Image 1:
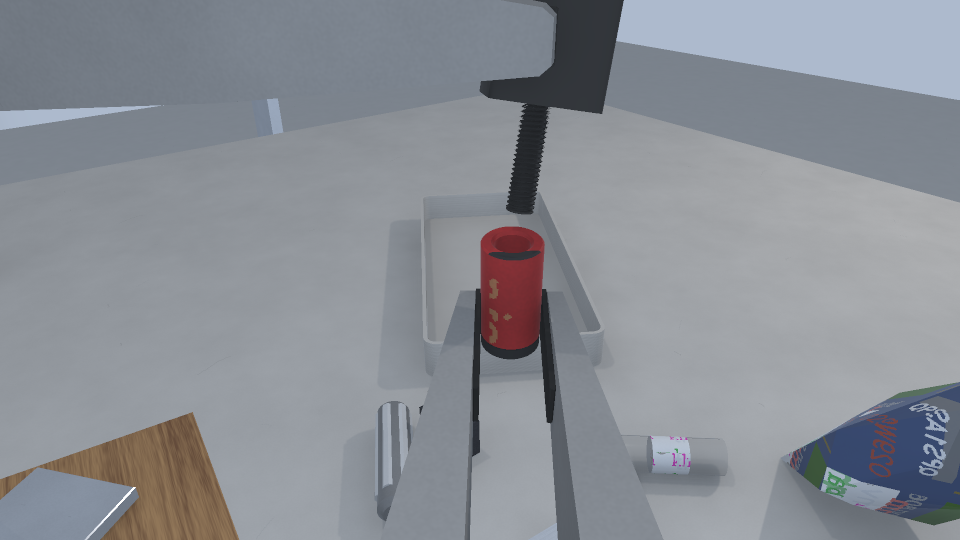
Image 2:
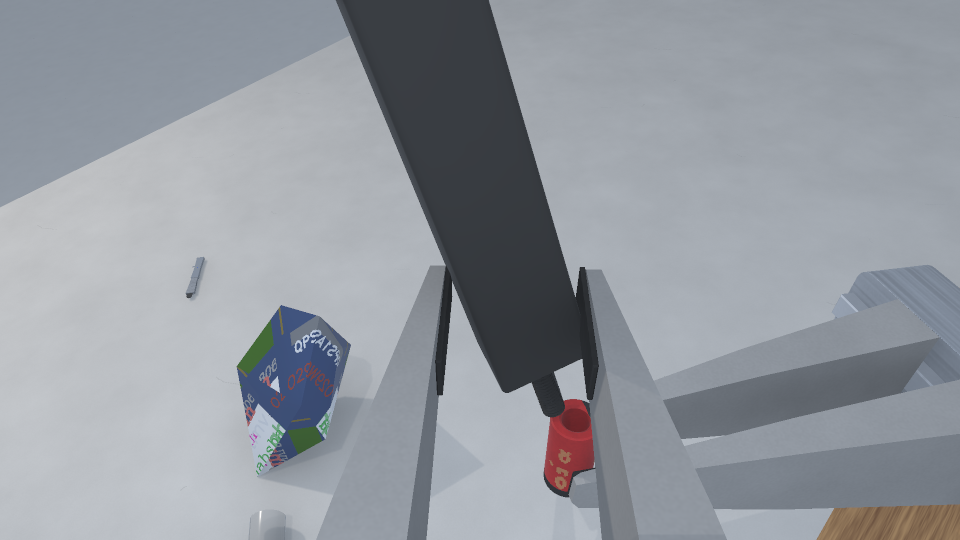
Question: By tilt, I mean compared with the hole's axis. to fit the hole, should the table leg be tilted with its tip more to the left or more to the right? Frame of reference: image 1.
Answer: right
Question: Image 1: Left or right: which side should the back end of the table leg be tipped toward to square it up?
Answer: Left
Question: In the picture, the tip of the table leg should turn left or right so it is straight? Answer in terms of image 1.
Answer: right
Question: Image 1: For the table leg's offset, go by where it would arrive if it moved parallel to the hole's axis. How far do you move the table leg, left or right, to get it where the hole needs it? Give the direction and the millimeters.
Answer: 1 mm left
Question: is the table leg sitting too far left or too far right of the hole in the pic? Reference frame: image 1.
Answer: too far right
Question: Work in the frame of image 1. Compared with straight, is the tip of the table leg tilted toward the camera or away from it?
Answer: The tip is tilted 17° toward the camera.
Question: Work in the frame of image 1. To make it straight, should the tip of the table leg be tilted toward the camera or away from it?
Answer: The tip should be tilted 17° away from the camera.
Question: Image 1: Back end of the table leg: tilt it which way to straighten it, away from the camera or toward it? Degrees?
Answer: Toward the camera, 17°
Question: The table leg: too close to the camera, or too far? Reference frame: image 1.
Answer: Too far
